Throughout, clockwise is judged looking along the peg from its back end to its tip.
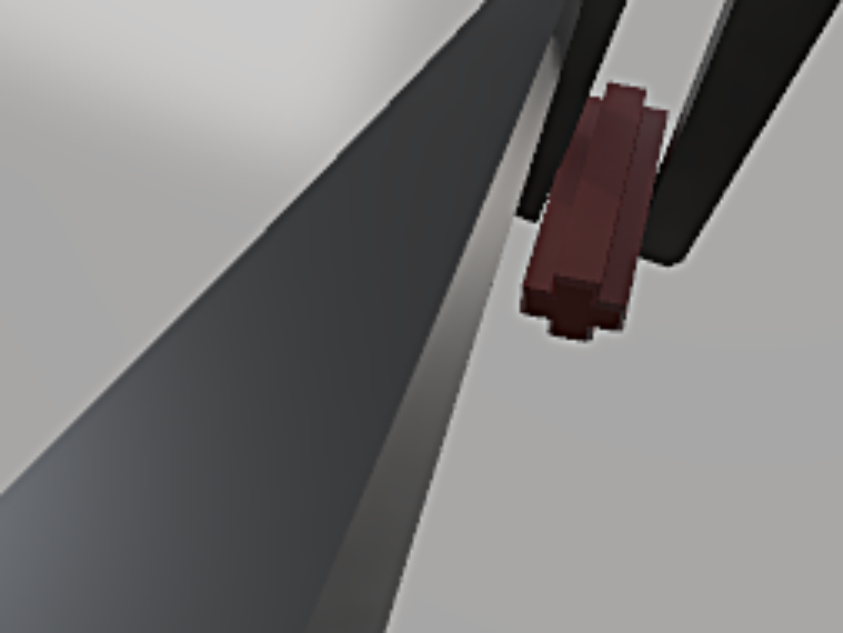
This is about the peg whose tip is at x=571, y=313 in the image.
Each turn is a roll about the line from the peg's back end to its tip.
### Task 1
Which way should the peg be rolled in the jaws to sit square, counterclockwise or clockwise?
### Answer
counterclockwise
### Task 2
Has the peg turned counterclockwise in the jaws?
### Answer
no
